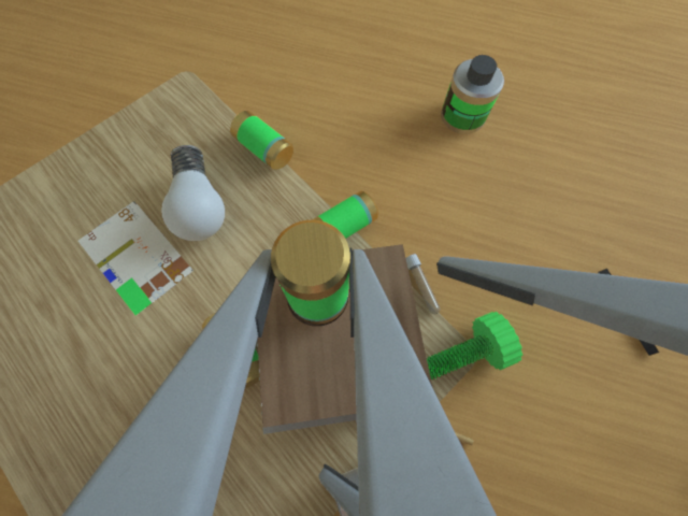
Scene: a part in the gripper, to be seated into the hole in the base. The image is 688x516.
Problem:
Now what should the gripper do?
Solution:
It's lined up and straight, so guide it straight in.
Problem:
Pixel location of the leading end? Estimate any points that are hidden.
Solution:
[318, 295]
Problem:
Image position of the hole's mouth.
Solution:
[317, 295]
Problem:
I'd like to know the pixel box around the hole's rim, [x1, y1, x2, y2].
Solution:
[286, 266, 348, 326]
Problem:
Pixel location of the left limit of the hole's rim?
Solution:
[287, 302]
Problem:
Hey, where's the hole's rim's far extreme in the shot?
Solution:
[311, 267]
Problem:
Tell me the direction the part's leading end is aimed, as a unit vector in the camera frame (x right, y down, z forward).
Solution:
[0.00, 0.35, 0.94]
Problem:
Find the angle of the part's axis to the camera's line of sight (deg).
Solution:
16°
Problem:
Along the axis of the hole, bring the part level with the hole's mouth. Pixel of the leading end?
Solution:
[318, 295]
